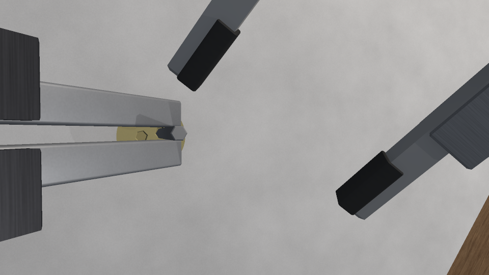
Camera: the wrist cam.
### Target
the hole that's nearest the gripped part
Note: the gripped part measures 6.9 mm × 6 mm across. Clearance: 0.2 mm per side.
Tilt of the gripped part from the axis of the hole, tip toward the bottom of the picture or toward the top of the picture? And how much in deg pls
0°

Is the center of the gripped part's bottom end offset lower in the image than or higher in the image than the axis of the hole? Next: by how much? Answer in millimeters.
Lower, 0.7 mm

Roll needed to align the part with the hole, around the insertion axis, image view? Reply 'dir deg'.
ccw 12

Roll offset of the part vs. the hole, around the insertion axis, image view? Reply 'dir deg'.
cw 12

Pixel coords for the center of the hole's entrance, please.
(160, 132)

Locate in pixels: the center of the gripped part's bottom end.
(161, 133)

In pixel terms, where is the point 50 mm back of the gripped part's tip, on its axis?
(170, 133)

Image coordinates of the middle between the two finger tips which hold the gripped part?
(174, 133)

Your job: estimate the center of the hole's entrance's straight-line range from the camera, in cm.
22.8 cm

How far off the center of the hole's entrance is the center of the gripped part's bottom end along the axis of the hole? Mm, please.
Hard to tell from nearly end-on: probably 0 to 18 mm. A side view would help.

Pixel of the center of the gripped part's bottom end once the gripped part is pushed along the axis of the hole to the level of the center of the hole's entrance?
(159, 133)

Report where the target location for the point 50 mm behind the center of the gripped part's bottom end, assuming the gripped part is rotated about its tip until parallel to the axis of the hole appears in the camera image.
(170, 133)
